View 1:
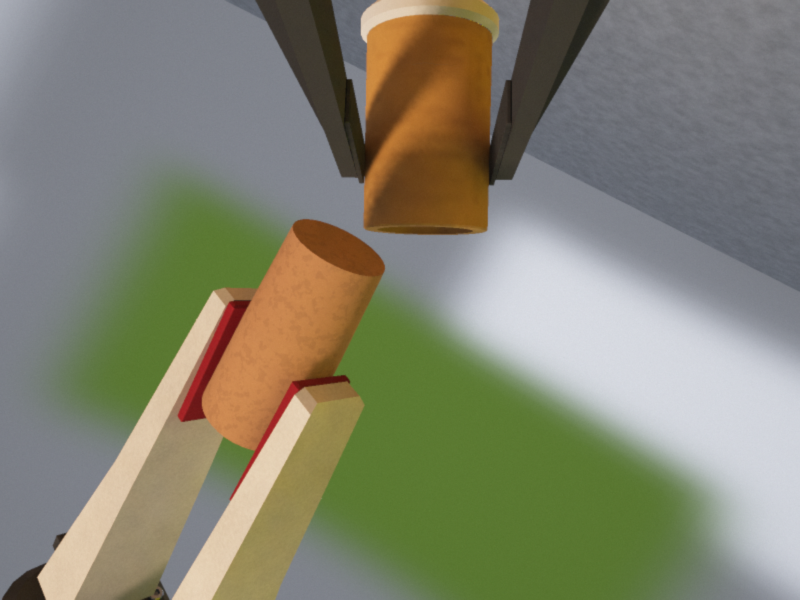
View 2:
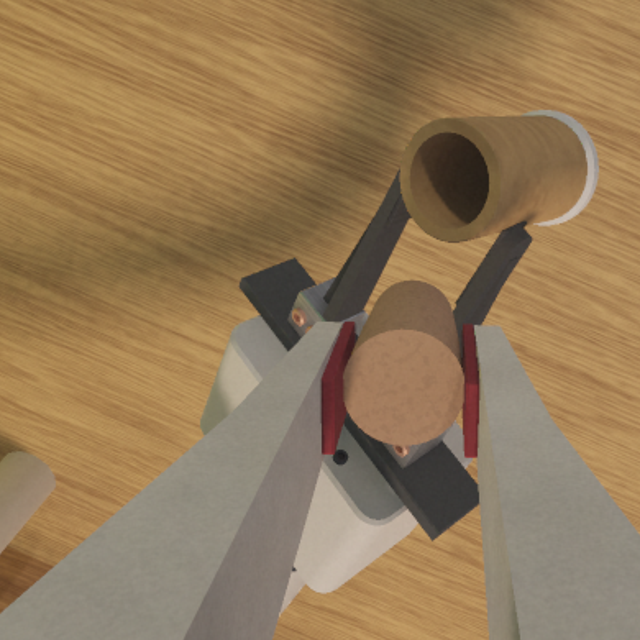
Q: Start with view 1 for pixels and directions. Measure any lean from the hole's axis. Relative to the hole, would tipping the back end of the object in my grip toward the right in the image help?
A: Yes
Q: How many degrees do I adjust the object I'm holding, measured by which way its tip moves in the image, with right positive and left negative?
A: -26°
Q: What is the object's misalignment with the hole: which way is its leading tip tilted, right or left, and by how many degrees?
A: Right, 26 degrees
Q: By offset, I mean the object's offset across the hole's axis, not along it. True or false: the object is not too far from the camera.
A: True
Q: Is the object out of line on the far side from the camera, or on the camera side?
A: On the camera side, 29.7 mm.
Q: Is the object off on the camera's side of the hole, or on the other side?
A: the camera's side
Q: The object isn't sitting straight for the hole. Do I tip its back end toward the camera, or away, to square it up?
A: Toward
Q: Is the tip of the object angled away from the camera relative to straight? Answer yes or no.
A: no
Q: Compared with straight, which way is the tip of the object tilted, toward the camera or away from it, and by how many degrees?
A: Toward the camera, 24°
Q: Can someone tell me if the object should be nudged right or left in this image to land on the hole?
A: It should be nudged right.
